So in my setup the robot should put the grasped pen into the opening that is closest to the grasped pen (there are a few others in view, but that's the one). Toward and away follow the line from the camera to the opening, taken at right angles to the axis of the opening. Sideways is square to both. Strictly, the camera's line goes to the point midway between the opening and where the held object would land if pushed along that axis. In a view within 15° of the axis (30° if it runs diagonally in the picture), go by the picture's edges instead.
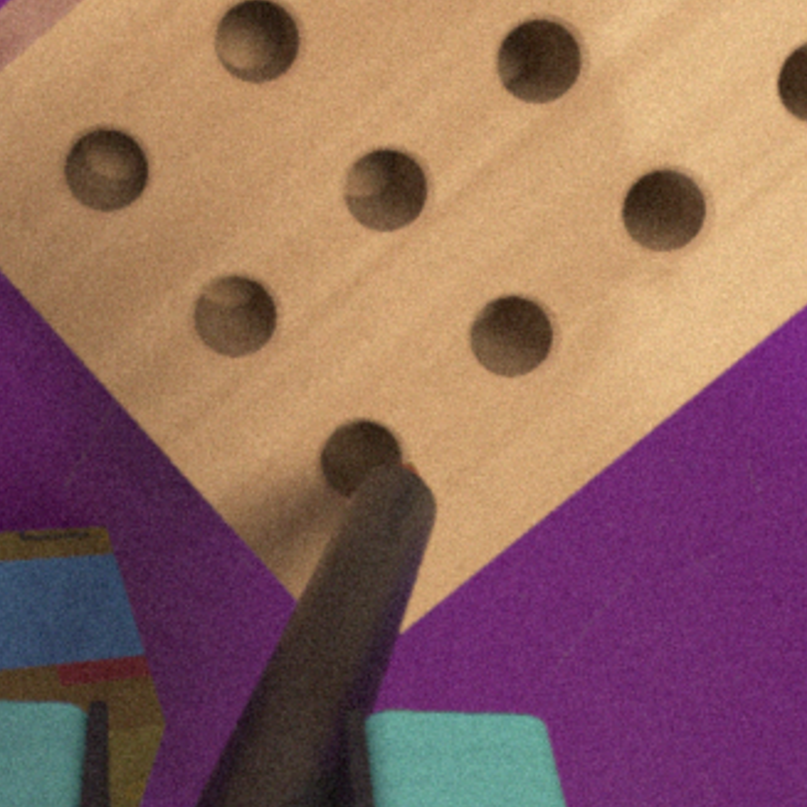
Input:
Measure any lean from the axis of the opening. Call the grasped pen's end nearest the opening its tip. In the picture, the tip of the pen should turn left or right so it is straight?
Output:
left
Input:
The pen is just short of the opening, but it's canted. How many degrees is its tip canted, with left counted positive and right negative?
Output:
-18°
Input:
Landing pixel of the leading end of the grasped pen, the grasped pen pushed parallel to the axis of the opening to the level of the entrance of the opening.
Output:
[407, 456]
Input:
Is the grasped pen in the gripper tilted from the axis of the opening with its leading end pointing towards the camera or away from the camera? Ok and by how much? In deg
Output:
away, 8 degrees
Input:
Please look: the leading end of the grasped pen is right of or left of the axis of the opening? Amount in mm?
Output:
right, 5.4 mm
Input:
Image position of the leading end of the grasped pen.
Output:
[411, 465]
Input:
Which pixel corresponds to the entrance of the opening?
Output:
[362, 463]
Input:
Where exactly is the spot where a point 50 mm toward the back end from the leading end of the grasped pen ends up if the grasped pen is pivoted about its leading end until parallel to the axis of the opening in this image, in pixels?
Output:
[534, 742]
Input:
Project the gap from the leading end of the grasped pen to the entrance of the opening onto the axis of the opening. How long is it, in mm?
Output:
2.6 mm
